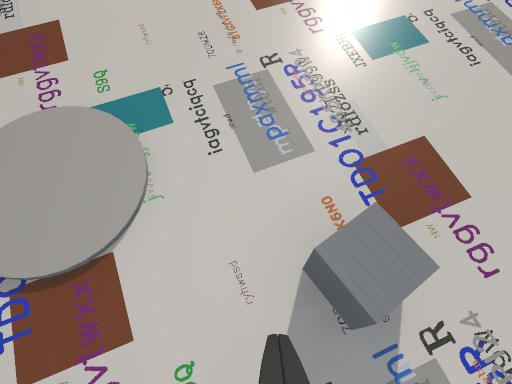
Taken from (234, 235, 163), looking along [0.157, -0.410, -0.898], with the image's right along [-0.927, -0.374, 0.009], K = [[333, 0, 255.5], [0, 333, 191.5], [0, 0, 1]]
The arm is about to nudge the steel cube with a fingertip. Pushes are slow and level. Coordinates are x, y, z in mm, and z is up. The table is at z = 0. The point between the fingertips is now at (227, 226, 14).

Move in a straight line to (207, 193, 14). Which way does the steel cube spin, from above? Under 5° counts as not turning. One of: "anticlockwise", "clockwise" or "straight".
straight
